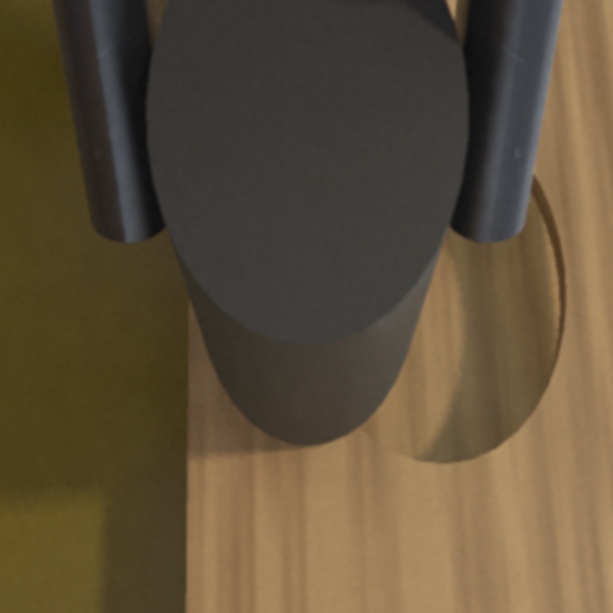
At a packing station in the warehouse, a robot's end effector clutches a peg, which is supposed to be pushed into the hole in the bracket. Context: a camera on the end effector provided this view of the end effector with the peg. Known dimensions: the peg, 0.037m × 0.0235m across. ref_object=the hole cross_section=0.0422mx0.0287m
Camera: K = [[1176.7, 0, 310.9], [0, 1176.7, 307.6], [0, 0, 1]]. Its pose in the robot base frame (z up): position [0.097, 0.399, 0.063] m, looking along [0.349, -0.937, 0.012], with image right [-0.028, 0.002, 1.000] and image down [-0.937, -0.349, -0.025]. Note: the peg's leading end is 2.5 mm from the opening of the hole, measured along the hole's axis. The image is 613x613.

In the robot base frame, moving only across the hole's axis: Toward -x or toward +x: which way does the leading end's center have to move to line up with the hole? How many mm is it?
0.7 mm +x

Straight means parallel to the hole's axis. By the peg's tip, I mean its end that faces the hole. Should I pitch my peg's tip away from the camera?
No.

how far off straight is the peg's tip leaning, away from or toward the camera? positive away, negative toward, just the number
+3.6°

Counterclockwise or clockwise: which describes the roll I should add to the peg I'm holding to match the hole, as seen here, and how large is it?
Counterclockwise, 1.6°.

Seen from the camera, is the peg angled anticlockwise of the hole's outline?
No

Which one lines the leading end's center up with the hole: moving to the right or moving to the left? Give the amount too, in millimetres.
13.1 mm right

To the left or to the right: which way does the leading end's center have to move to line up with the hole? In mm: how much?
13.1 mm right

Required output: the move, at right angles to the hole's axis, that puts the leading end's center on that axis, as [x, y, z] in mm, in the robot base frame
[0.7, 0.0, 13.4]

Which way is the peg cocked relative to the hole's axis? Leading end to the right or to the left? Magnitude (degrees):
0.5° left

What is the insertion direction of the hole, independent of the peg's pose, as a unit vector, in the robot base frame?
[0.00, -1.00, 0.00]

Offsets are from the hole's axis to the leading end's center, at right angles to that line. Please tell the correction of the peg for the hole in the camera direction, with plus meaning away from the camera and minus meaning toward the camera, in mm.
+2.9 mm

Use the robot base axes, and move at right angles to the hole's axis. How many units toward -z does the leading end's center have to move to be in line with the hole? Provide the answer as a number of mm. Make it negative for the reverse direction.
-13.4

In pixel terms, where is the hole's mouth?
(431, 271)

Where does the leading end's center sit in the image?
(307, 271)

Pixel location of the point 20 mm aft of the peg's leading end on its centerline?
(307, 200)

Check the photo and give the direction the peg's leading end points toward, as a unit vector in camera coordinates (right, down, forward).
[0.00, 0.29, 0.96]

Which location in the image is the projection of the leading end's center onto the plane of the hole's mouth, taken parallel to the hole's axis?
(307, 280)

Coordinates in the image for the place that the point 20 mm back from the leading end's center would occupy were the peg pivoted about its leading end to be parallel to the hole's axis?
(307, 187)
